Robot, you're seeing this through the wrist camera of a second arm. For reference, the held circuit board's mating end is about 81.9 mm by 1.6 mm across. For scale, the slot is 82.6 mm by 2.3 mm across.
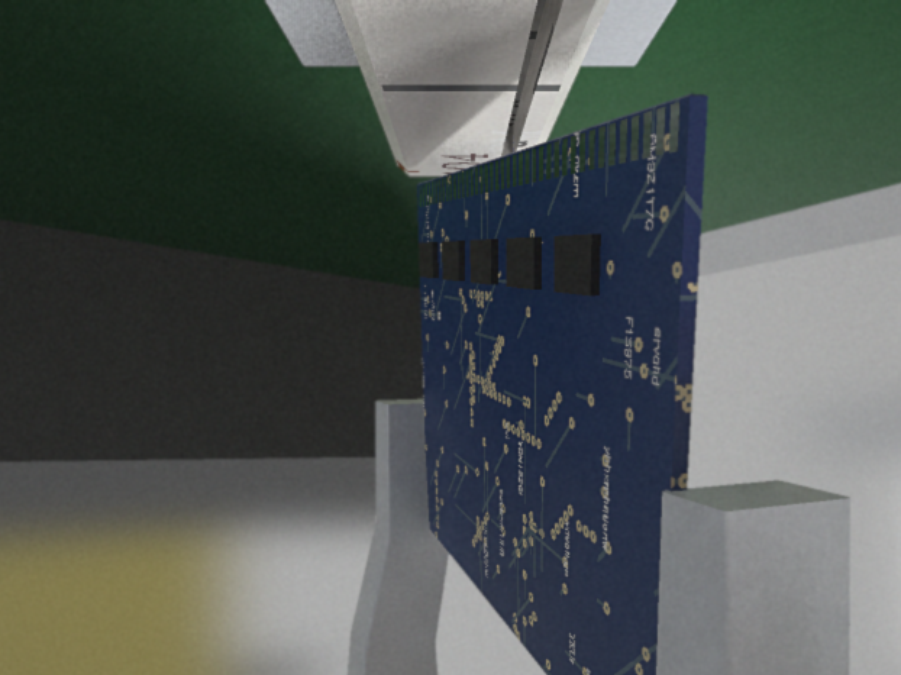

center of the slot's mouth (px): (526, 88)
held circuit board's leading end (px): (505, 156)
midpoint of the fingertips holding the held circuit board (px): (517, 429)
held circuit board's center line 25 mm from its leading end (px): (506, 355)
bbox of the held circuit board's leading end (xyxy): [419, 97, 693, 182]
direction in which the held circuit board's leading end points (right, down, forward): [-0.02, -0.97, -0.24]
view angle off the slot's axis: 74°

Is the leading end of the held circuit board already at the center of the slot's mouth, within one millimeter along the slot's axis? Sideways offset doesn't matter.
no
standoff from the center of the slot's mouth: 7.3 mm
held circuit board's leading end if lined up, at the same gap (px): (525, 151)
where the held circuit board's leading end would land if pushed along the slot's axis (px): (506, 94)

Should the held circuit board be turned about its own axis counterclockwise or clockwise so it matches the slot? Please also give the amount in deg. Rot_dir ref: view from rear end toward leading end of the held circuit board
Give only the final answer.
18° counterclockwise

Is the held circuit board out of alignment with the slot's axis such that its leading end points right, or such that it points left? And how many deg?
1° left

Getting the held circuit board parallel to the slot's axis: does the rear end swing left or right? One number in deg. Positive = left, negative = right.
1

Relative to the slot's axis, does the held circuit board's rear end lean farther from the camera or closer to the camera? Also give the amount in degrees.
6° farther

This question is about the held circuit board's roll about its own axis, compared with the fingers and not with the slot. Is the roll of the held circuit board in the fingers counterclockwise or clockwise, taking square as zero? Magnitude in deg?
4° counterclockwise

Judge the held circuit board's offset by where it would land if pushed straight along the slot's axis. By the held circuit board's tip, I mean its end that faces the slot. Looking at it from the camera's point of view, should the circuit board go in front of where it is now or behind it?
front
